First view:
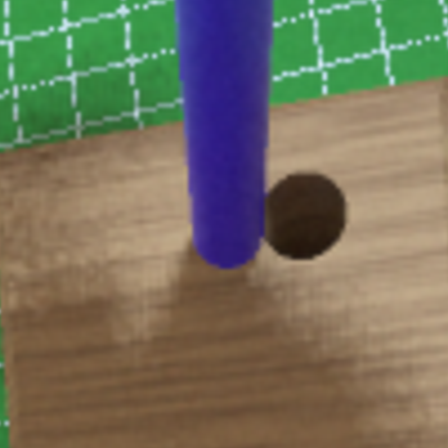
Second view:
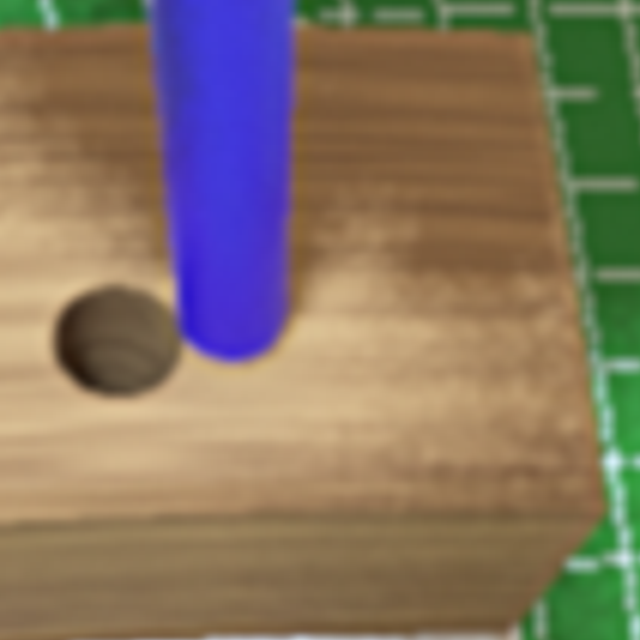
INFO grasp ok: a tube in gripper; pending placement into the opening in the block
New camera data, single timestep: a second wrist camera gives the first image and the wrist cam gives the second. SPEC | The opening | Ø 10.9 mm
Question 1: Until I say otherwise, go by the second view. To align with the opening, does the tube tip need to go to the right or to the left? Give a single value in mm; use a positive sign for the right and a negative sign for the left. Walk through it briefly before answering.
Leading end at (231, 313), opening at (117, 340)
Gap along the axis ≈ 1.7 mm
Pushed straight in, it lands at (228, 323)
Its miss has a component of 106.0 px to the right
Scale that way ≈ 12.1 px/mm
Offset = 106.0 / 12.1 = 8.8 mm
Final answer: -8.8
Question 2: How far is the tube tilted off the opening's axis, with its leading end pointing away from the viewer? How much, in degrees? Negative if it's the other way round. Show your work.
Leading end at (231, 313)
30 mm back along its center line: (225, 132)
If it were straight, that would be at (280, 119)
The difference has a component of 21.3 px toward the viewer
At about 11.56 px/mm, that's 21.3 / 11.56 = 1.8 mm
Its tail end leans asin(1.8 / 30) = 3° that way, so its leading end points away from the viewer
Final answer: 3
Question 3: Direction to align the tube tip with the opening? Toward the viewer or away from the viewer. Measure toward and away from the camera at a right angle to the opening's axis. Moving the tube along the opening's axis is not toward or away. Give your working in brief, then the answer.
The second view: leading end at (231, 313), opening at (117, 340)
The first view: leading end at (228, 233), opening at (303, 216)
Let g be the gap along the axis, d the offset away from the second view's camera, and s the offset to the right in the second view
s ≈ 8.8 mm
In the second view it looks 3.5 mm out along the axis: 0.46 g + 0.89 d - 0.05 s = 3.5
In the first view it looks 0.2 mm out along the axis: 0.41 g - 0.86 d + 0.3 s = 0.2
Solving: g = 1.6 mm, d = 3.6 mm
Final answer: Toward
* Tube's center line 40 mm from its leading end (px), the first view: (224, 26)
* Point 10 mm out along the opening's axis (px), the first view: (297, 178)
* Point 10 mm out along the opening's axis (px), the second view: (125, 284)
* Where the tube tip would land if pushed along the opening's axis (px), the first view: (229, 238)
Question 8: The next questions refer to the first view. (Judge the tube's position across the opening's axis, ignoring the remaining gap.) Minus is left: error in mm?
-9.5 mm
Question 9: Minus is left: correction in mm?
9.5 mm
